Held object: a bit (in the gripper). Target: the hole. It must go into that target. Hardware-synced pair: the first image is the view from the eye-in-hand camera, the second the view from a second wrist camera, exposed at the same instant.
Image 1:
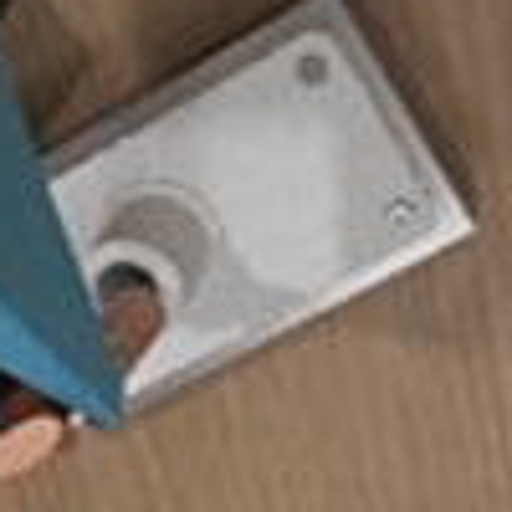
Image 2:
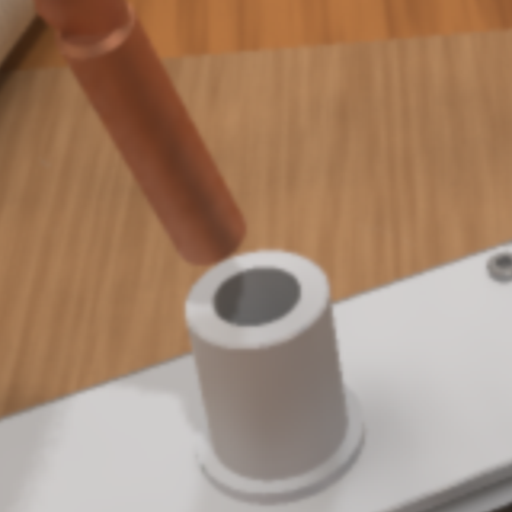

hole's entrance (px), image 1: x=128, y=293
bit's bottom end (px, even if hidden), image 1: x=138, y=314
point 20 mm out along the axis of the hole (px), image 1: x=94, y=345
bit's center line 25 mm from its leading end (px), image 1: x=114, y=341
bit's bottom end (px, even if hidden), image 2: x=213, y=239
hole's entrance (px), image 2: x=257, y=296
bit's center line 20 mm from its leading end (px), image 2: x=155, y=135
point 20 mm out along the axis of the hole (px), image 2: x=234, y=166
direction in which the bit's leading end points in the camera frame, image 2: [0.18, 0.68, 0.71]
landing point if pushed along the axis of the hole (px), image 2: x=224, y=298
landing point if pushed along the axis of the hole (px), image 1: x=152, y=291
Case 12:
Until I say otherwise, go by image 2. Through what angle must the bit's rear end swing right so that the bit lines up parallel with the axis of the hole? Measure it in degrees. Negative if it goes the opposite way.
12
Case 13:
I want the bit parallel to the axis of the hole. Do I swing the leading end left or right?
left
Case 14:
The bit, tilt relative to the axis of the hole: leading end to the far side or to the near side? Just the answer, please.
far side
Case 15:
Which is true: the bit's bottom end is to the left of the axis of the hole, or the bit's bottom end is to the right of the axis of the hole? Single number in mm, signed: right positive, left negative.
-3.8
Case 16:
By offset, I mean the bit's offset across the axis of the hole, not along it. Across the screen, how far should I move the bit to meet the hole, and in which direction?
3.8 mm to the right
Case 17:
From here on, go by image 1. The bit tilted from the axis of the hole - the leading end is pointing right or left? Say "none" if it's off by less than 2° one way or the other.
left
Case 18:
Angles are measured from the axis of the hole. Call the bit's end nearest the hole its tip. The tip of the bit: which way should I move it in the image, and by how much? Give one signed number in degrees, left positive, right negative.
-8°
